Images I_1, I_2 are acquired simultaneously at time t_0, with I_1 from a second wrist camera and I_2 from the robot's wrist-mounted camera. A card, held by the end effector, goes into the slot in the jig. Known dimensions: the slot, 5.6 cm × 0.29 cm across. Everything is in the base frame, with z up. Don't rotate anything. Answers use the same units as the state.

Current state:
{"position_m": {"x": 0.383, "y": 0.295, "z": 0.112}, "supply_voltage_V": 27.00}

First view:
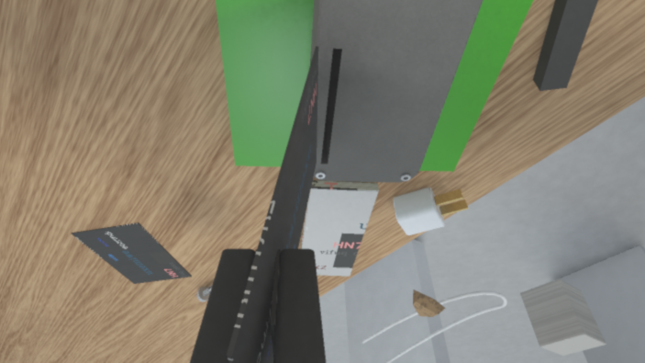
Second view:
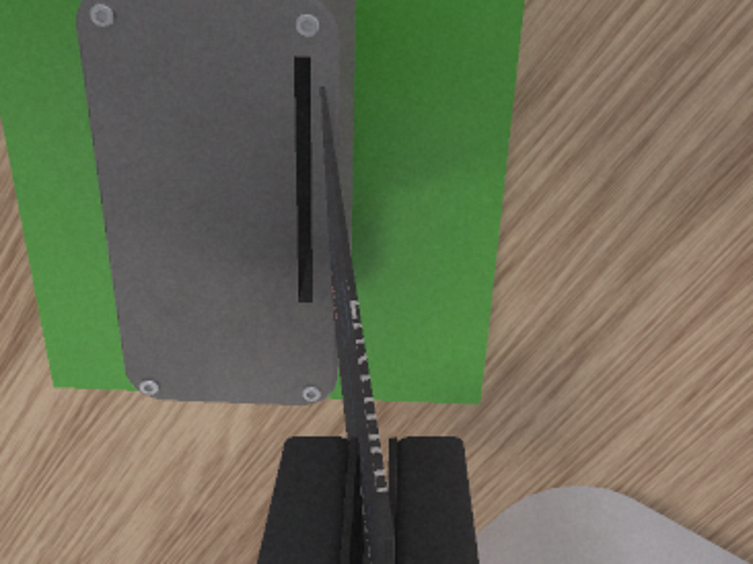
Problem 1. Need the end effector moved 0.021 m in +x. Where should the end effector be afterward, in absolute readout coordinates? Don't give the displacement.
{"x": 0.404, "y": 0.295, "z": 0.112}
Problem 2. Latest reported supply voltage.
27.00 V
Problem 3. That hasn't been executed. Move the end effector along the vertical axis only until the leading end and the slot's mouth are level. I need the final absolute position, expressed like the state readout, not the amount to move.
{"x": 0.383, "y": 0.295, "z": 0.110}
